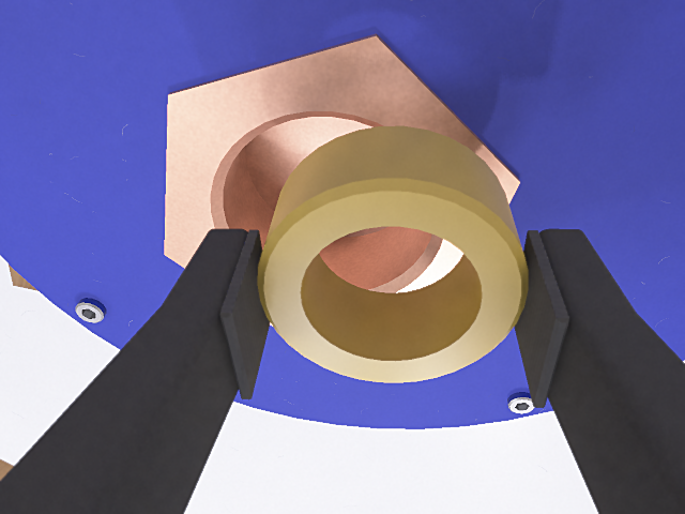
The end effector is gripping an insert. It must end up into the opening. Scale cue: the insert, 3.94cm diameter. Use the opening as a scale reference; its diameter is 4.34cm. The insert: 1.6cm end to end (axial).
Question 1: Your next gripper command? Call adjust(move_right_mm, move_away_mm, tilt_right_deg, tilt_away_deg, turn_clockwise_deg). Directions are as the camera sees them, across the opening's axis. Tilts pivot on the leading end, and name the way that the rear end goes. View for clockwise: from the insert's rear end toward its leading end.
adjust(-11.8, 9.7, -1, 2, 0)
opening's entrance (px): x=327, y=221
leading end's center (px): x=390, y=234
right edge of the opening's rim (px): x=434, y=233
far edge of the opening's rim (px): x=322, y=298
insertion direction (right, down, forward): [0.08, -0.64, 0.77]
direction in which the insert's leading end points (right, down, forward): [0.07, -0.62, 0.78]
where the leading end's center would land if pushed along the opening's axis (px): x=391, y=187
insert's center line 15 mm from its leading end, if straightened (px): x=388, y=295
